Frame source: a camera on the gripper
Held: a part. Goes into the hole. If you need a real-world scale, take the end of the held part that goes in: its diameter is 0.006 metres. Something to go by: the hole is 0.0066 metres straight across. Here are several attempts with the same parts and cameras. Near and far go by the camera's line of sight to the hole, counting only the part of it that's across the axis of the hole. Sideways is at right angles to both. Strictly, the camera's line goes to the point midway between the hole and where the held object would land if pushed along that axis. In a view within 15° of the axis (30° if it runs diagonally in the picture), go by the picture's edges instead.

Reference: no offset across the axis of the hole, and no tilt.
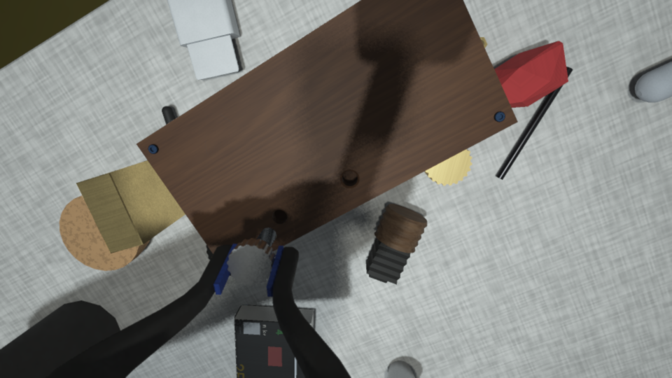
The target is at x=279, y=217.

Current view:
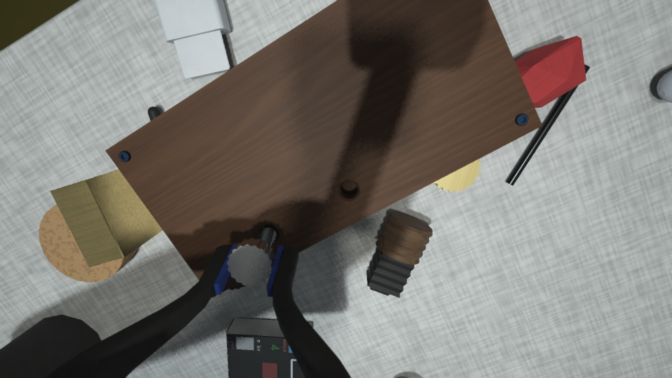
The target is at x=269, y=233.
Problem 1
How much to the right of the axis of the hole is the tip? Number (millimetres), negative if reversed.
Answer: 0
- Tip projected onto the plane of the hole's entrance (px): x=269, y=234

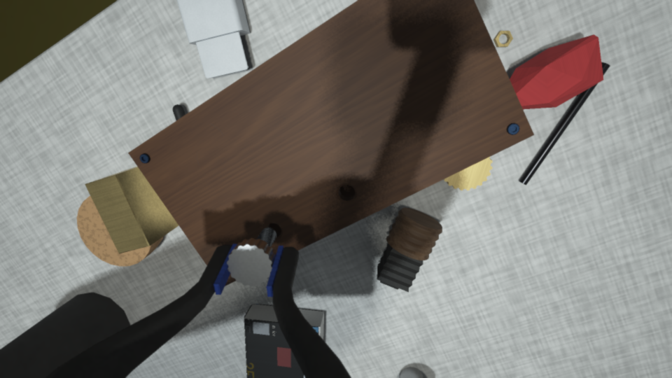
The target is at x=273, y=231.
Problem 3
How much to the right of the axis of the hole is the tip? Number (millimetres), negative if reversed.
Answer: 2
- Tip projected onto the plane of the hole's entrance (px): x=277, y=223

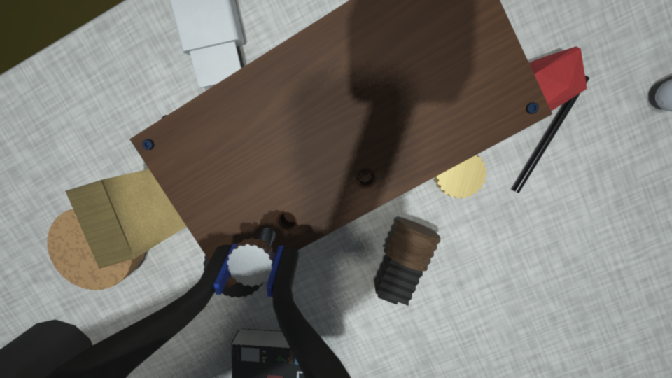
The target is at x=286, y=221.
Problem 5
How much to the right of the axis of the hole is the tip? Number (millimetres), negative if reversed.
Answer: -6
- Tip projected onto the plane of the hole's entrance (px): x=270, y=231

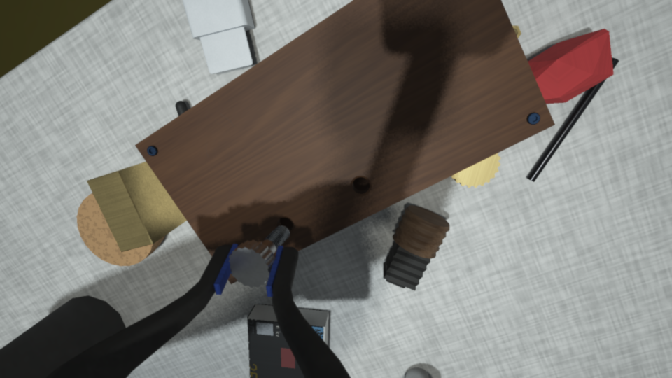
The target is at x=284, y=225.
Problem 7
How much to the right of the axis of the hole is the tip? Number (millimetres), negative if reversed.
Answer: 2
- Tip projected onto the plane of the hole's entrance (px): x=288, y=224

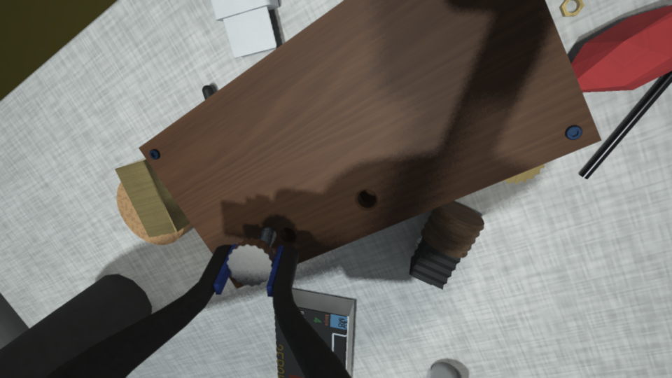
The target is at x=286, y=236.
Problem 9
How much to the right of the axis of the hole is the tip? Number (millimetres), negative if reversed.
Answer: -6
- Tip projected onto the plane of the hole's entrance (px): x=270, y=233

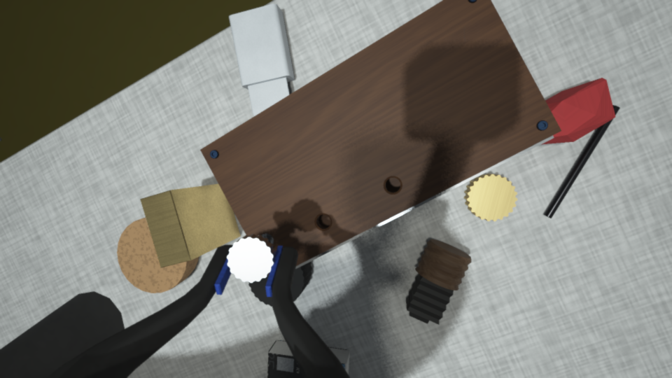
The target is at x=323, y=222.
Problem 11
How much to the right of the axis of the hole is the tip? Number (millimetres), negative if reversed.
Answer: -17
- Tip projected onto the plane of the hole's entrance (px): x=287, y=227
